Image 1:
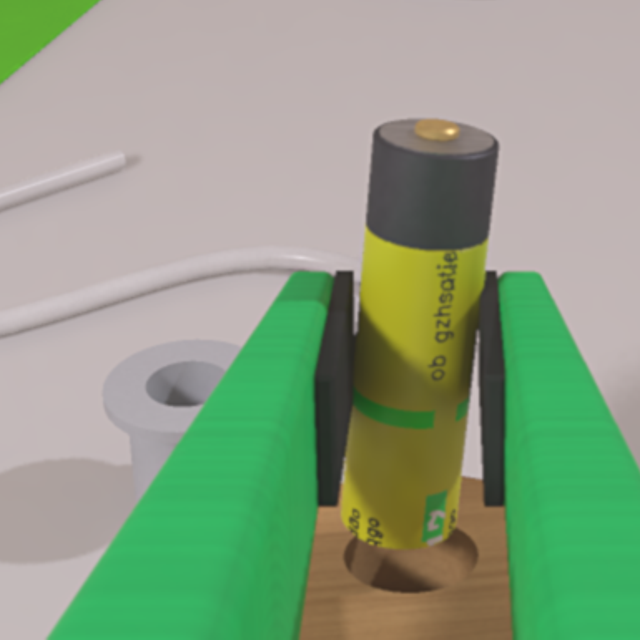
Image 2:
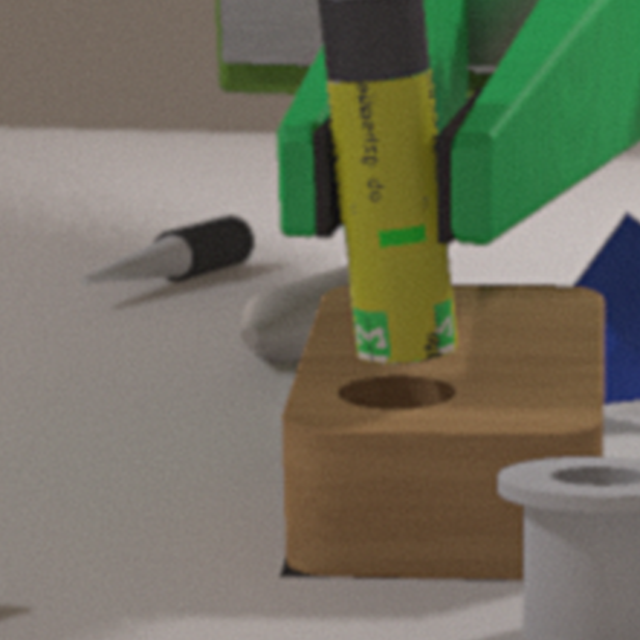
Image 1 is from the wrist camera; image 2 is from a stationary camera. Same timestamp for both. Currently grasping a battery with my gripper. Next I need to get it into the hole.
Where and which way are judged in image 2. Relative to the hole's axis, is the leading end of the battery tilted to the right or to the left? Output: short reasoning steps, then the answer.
Leading end at (408, 352)
30 mm back along its center line: (385, 138)
If it were straight, that would be at (406, 138)
The difference has a component of 20.7 px to the left
At about 7.29 px/mm, that's 20.7 / 7.29 = 2.8 mm
Its rear end leans asin(2.8 / 30) = 5° that way, so its leading end points to the right
Answer: right
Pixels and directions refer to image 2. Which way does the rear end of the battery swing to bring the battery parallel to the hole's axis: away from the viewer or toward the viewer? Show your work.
If it were straight, the battery would be seen about 74° from end-on
It's seen about 76° from end-on
Its rear end leans 76 - 74 = 2° away from the viewer, so its leading end points toward the viewer
Answer: toward
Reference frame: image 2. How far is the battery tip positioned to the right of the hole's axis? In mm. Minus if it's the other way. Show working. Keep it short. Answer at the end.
Leading end at (408, 352), hole at (396, 392)
Gap along the axis ≈ 5.7 mm
Pushed straight in, it lands at (408, 390)
Its miss has a component of 11.7 px to the right
Scale that way ≈ 7.03 px/mm
Offset = 11.7 / 7.03 = 1.7 mm
Answer: +1.7
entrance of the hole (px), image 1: (411, 554)
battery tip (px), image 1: (398, 519)
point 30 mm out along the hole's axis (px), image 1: (408, 337)
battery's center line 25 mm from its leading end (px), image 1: (416, 337)
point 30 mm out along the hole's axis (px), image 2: (394, 181)
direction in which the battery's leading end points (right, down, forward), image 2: [0.10, 0.91, 0.40]
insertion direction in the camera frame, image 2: [0.00, 0.91, 0.42]
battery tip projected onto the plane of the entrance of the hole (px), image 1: (398, 558)
